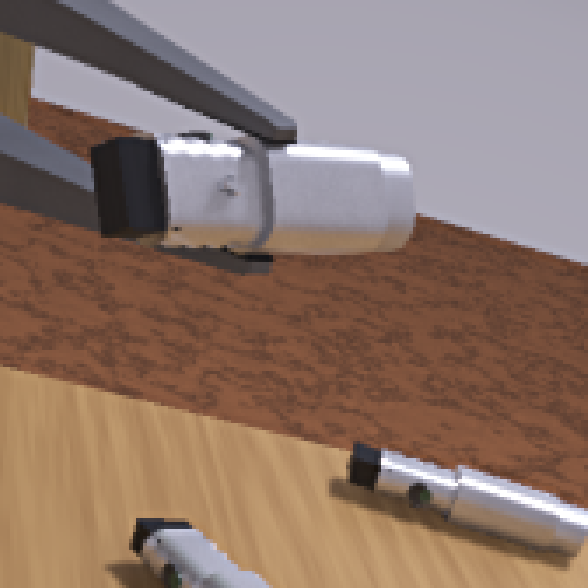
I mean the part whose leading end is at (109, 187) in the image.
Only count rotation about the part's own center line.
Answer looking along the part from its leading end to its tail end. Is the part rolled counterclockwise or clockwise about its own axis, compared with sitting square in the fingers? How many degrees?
Counterclockwise, 27.7°

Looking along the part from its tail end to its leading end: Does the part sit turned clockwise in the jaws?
Yes

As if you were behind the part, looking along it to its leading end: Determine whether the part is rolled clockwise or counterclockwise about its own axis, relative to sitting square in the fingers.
Clockwise

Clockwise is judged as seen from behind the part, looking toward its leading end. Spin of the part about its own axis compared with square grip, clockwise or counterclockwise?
Clockwise
